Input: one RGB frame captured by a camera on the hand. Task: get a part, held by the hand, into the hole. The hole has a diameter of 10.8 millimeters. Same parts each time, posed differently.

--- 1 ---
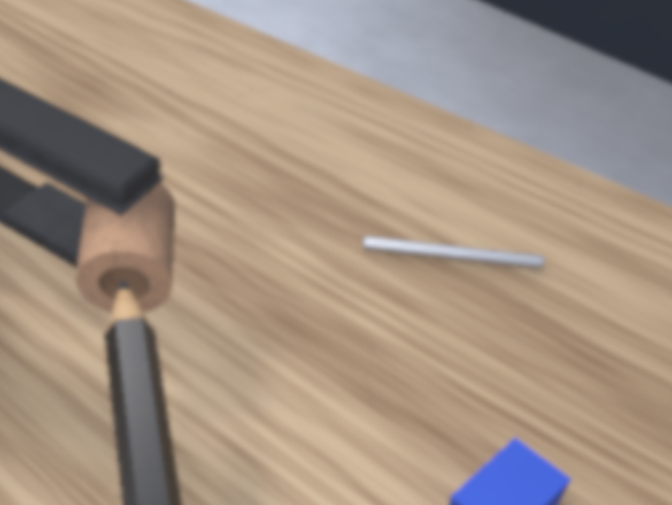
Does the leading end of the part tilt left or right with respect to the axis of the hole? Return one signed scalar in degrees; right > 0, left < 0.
-9
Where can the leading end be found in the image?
(122, 282)
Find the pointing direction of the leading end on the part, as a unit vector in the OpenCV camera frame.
[-0.16, -0.78, 0.60]

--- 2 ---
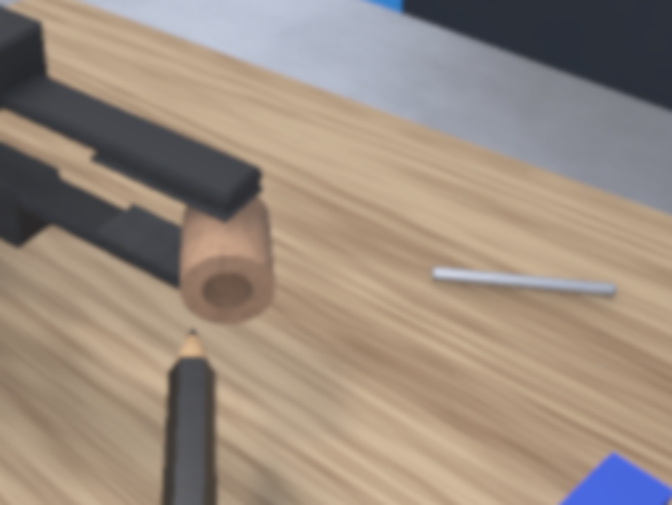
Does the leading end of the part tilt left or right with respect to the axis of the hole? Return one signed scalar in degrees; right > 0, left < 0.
0
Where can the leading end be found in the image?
(193, 330)
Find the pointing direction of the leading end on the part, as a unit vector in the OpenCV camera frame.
[0.00, -0.66, 0.75]

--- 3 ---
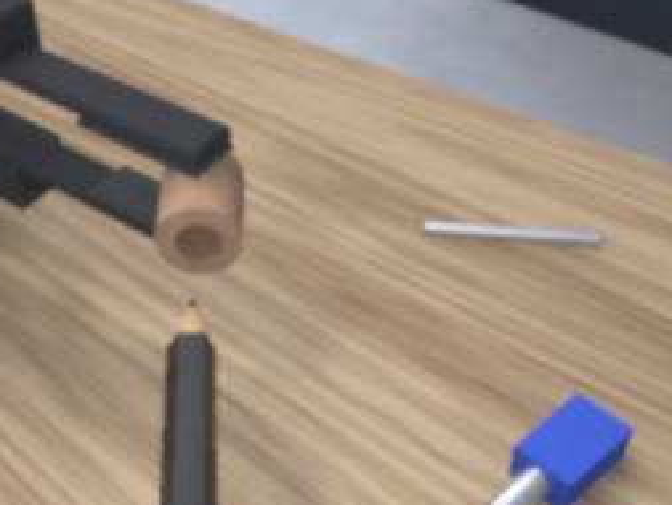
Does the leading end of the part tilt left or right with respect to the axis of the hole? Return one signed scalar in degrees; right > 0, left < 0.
-2
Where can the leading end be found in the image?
(192, 300)
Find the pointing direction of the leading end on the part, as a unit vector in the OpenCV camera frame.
[0.00, -0.74, 0.67]

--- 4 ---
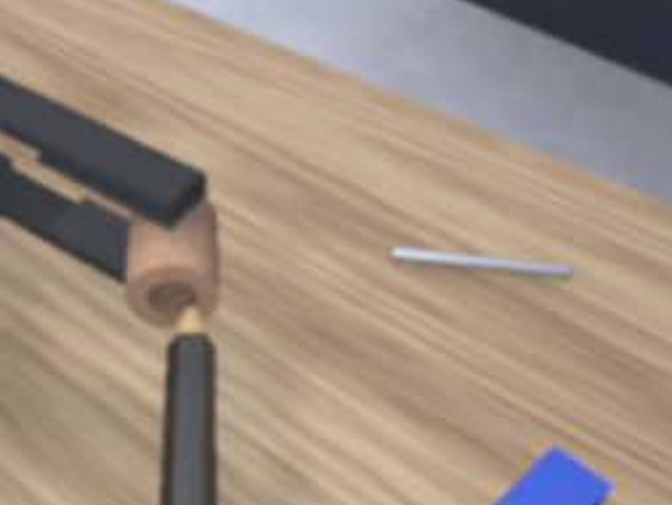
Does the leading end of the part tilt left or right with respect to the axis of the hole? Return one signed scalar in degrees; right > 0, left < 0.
1
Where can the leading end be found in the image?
(192, 300)
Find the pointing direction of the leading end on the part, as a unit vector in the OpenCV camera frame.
[0.00, -0.74, 0.67]

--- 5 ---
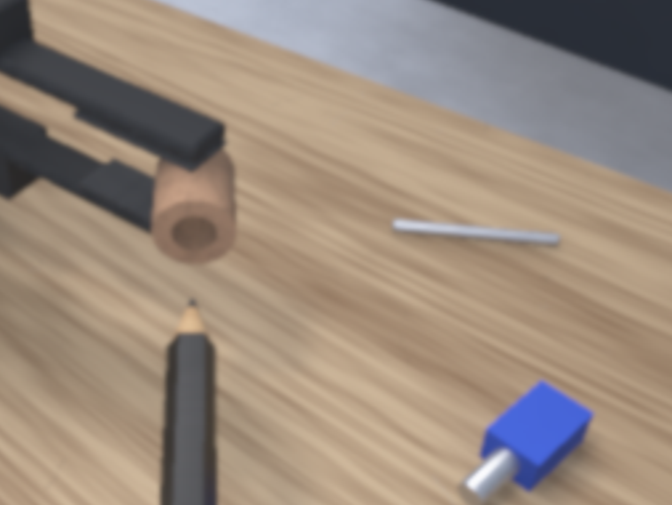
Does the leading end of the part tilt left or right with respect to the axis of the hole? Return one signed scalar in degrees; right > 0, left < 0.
0
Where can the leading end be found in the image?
(192, 300)
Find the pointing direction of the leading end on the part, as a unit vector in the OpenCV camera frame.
[0.00, -0.74, 0.67]

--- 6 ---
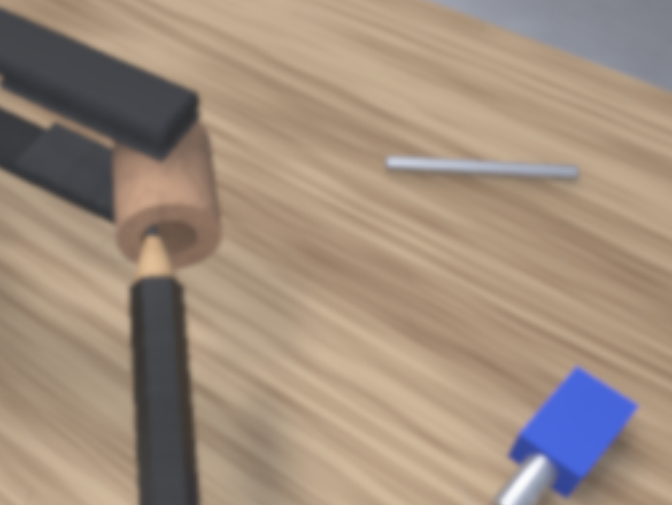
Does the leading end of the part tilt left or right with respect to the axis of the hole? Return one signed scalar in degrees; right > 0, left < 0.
1
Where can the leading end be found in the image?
(152, 225)
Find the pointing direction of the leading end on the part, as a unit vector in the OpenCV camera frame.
[-0.08, -0.90, 0.42]

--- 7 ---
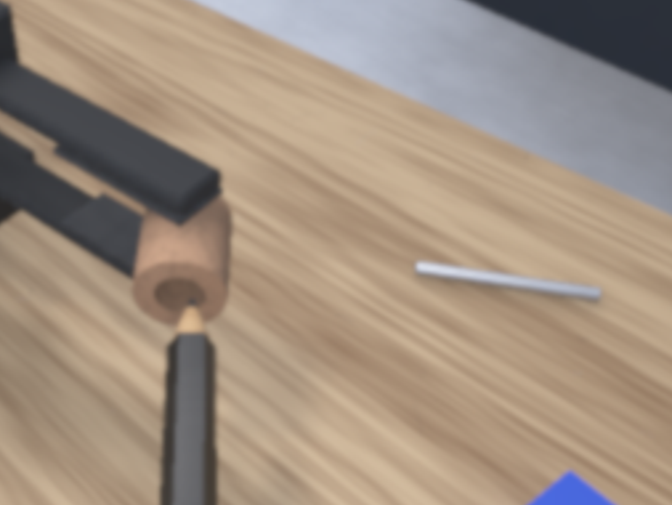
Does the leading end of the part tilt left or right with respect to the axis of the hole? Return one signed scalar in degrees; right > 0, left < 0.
-3
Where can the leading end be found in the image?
(192, 300)
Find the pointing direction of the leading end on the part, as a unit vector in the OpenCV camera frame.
[0.00, -0.74, 0.67]

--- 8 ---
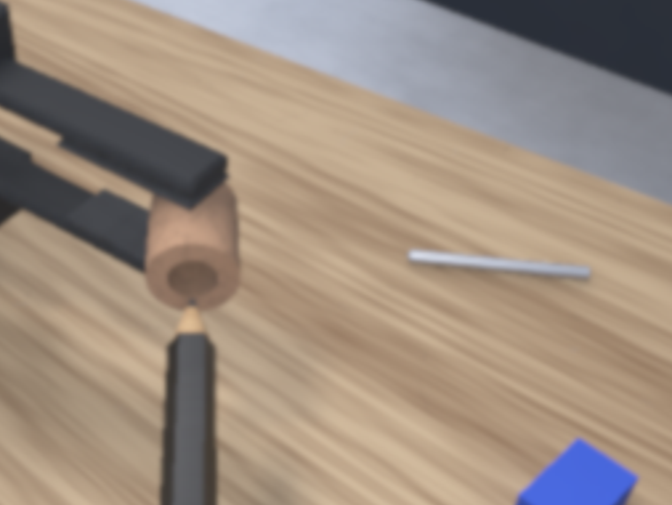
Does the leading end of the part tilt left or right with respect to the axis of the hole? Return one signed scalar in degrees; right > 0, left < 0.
0
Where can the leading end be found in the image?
(192, 300)
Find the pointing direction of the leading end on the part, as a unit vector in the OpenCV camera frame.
[0.00, -0.74, 0.67]
